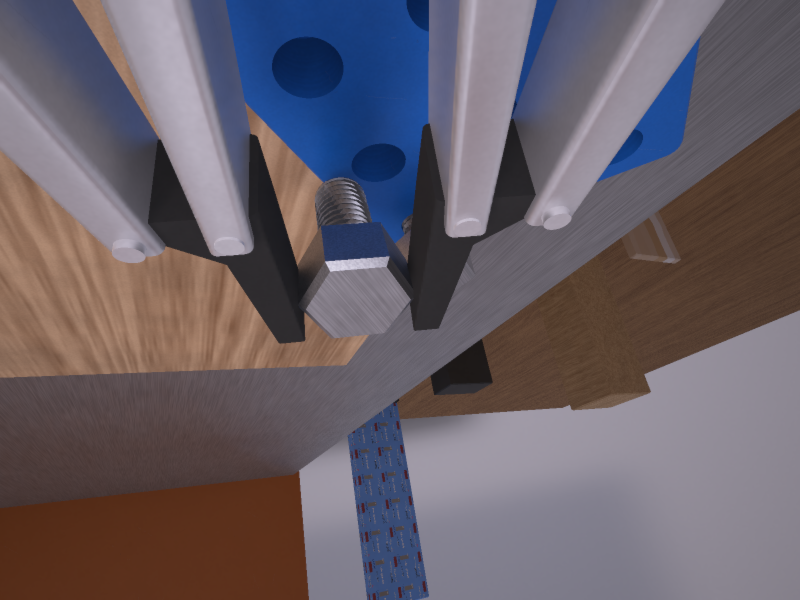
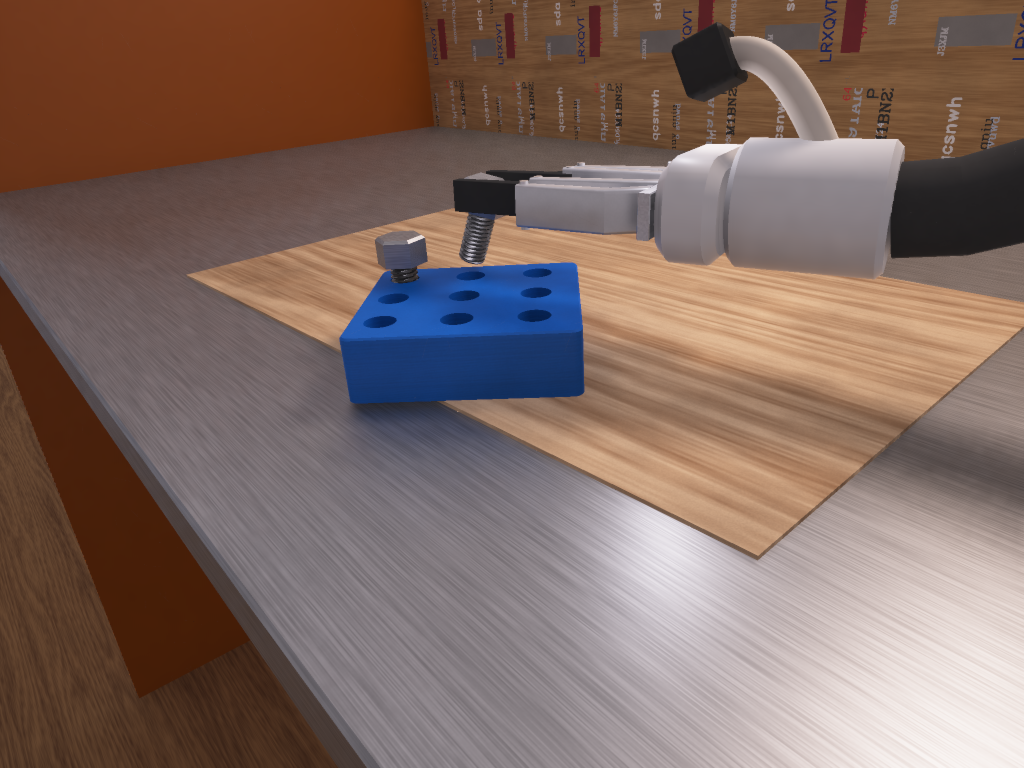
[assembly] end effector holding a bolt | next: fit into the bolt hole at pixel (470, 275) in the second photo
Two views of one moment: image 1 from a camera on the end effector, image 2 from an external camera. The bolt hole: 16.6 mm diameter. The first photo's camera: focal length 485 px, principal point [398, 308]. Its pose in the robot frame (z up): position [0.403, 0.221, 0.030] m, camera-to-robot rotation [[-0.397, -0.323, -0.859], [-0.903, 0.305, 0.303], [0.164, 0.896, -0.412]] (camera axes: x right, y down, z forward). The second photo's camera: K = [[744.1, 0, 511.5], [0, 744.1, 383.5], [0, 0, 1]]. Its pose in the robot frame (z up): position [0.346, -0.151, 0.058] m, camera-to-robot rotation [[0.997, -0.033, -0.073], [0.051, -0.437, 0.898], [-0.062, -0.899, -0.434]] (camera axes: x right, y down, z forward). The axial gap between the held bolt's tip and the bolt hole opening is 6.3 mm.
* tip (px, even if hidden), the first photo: [340, 198]
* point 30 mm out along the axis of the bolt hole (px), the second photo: [466, 223]
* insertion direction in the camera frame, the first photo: [-0.16, -0.90, 0.41]
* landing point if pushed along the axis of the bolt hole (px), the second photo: [472, 268]

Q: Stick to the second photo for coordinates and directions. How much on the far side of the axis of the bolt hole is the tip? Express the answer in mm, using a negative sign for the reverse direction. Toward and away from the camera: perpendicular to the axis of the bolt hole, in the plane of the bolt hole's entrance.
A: +14

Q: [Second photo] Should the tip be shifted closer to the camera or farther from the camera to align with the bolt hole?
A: closer
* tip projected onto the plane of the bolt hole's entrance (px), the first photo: [337, 182]
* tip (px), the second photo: [471, 257]
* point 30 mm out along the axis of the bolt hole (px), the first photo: [394, 247]

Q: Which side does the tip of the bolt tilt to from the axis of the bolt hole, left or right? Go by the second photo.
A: left

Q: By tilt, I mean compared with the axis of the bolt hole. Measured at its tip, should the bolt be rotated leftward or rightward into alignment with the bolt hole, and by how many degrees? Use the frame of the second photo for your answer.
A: Rightward, 16.6°

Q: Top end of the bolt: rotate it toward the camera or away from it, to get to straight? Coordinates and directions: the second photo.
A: Away

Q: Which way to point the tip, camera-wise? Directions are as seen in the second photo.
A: Toward the camera.
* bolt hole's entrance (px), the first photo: [378, 163]
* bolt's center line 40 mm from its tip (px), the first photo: [355, 284]

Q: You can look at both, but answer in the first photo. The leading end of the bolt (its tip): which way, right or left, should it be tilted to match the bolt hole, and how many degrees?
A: Right, 2.3°

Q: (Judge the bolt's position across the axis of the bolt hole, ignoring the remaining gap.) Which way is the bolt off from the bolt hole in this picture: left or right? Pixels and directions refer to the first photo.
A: left
